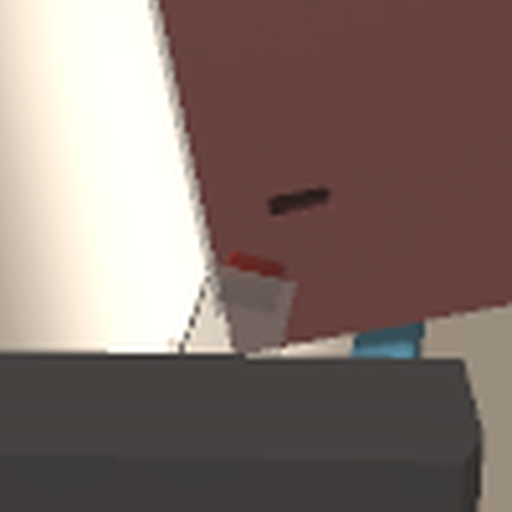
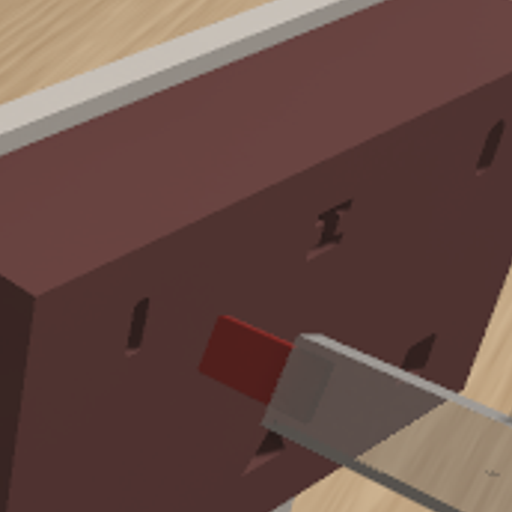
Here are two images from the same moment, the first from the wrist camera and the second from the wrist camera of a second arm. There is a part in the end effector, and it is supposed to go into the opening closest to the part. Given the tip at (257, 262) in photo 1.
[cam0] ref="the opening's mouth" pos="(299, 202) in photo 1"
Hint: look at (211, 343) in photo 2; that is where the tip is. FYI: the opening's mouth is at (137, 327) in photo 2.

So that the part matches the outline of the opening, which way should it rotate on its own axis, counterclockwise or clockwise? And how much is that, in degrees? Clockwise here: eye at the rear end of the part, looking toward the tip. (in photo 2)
24 degrees counterclockwise

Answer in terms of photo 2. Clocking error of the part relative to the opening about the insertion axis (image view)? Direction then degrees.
CW 24 deg

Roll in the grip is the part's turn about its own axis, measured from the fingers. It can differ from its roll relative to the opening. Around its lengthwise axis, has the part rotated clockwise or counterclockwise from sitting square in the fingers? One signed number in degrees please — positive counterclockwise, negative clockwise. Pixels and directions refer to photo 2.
-12

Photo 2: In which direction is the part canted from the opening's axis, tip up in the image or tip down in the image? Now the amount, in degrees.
5 degrees down

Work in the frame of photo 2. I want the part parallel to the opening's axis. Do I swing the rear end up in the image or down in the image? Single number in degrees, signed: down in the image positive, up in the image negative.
5

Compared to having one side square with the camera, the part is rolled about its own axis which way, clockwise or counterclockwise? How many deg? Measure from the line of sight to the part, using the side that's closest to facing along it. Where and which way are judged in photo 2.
12 degrees counterclockwise

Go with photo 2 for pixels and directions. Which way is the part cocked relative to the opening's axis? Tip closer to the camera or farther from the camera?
Farther

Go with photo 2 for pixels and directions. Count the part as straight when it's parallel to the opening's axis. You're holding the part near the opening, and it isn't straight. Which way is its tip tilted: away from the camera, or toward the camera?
away

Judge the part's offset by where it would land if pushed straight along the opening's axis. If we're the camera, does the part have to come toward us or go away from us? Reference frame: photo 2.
away from us

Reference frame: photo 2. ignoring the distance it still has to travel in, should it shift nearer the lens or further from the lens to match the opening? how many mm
further from the lens, 5 mm

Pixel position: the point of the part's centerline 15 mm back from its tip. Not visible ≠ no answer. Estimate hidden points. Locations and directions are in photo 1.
(243, 311)

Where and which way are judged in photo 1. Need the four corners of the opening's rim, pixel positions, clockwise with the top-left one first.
(266, 198), (328, 186), (332, 205), (270, 217)

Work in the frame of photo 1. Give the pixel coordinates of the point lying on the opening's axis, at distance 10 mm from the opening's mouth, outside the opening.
(302, 229)

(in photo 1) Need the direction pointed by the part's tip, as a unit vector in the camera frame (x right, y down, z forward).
[0.10, -0.39, 0.92]

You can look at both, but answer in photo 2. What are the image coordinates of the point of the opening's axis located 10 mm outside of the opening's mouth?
(213, 373)

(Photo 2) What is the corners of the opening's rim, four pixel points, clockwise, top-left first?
(135, 303), (150, 296), (139, 349), (125, 357)

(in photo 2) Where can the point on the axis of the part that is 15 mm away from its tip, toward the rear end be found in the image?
(348, 406)

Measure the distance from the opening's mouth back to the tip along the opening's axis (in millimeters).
11

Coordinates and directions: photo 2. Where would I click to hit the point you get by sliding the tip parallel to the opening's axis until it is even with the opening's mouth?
(128, 293)

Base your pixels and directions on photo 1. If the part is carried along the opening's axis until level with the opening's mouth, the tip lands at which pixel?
(256, 232)
